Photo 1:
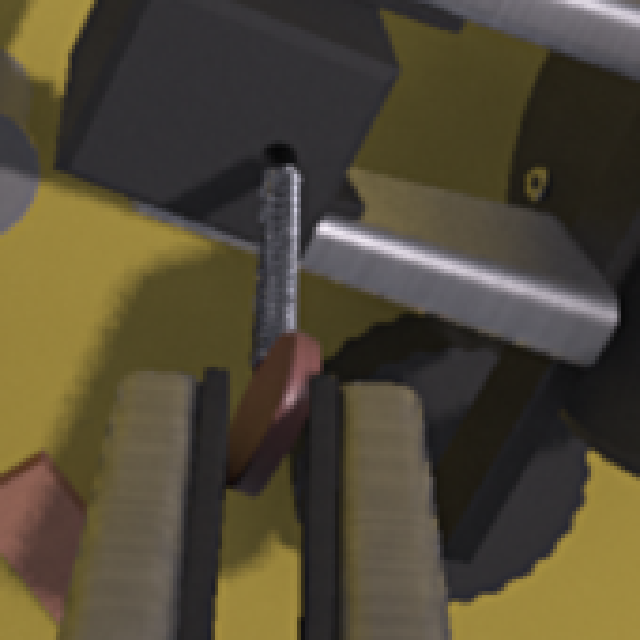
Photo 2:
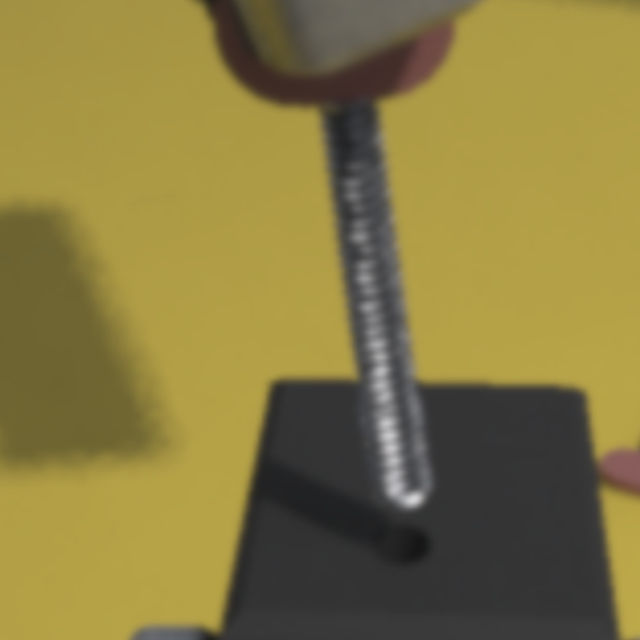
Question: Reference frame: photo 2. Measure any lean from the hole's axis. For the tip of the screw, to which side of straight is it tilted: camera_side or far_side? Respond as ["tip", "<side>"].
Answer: ["tip", "camera_side"]
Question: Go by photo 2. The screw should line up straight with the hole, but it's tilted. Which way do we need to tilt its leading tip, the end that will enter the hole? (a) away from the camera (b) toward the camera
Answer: a
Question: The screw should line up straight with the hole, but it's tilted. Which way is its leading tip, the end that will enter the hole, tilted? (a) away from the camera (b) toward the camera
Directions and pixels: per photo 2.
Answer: b
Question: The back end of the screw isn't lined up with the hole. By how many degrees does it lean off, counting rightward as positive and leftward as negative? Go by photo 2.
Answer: -8°
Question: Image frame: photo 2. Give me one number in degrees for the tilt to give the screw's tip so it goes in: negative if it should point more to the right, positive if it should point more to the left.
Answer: +8°
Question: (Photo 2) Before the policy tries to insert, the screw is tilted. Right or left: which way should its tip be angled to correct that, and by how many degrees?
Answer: Left, 8 degrees
